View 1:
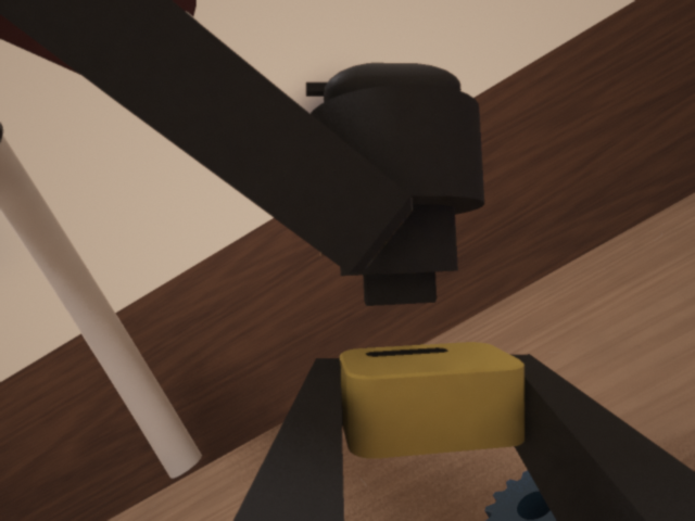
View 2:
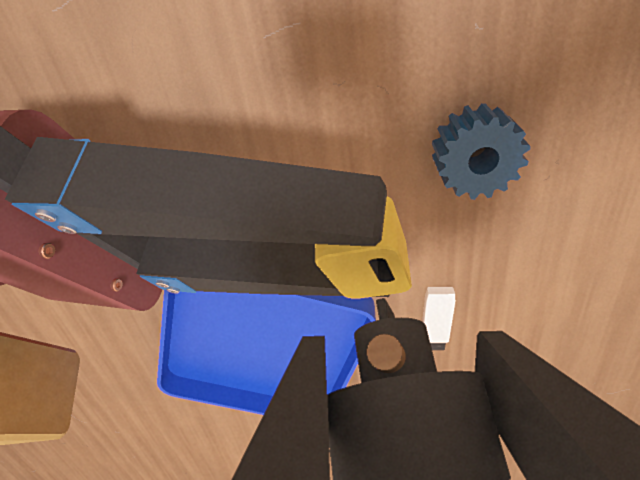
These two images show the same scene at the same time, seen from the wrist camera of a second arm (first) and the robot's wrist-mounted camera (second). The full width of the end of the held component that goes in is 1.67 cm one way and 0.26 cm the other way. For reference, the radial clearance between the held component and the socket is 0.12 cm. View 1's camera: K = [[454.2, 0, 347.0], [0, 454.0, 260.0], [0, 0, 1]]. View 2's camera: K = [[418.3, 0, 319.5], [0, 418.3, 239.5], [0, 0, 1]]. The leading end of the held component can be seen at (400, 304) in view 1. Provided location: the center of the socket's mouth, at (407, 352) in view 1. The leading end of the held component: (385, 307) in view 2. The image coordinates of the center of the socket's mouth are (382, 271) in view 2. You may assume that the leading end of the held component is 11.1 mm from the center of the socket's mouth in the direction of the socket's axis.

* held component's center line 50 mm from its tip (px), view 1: (390, 87)
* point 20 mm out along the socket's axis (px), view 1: (404, 264)
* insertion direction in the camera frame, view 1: [0.03, 1.00, 0.05]
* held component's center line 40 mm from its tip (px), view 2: (418, 475)
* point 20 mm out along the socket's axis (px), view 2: (389, 341)
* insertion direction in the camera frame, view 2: [-0.03, -0.89, 0.45]
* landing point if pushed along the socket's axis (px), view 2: (381, 269)
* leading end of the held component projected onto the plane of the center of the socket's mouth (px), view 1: (402, 352)

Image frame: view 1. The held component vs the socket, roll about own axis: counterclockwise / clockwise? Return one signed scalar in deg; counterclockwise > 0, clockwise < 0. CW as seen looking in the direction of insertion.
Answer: 0

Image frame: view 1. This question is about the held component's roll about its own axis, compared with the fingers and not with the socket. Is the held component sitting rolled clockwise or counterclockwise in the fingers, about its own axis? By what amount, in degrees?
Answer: counterclockwise, 17°

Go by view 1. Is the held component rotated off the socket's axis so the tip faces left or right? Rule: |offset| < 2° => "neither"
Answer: neither

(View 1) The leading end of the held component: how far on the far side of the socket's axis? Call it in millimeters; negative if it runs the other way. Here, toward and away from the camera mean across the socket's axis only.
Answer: -0.2

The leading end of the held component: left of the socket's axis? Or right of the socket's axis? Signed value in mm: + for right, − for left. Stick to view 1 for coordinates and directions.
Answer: -1.1

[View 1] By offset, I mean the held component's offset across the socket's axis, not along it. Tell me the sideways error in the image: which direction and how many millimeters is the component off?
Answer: Left, 1.1 mm

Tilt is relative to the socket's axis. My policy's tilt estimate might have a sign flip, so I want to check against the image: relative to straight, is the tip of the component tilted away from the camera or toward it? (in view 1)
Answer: The tip is tilted toward the camera.

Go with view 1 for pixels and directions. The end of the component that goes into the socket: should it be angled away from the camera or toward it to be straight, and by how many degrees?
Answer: Away from the camera, 5°
